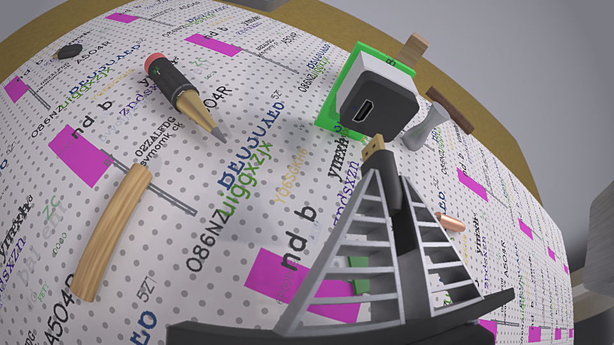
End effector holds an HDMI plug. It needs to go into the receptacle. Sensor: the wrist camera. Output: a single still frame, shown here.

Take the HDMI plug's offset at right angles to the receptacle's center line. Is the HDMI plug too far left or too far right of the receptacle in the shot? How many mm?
Right, 2.6 mm
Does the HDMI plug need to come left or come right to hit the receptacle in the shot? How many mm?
Left, 2.6 mm
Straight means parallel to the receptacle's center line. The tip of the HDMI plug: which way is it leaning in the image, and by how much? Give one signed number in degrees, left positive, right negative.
4.6°
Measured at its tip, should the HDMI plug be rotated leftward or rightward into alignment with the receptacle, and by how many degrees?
Rightward, 4.6°
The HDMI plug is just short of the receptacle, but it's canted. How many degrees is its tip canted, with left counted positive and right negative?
+4.6°
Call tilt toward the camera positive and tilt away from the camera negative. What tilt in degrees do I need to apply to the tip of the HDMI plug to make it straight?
-9.2°
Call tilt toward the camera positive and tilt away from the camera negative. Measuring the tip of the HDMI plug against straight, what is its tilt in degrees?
+9.2°
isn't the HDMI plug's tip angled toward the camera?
yes
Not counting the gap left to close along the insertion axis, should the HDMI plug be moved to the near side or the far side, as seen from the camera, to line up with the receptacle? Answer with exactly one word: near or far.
near
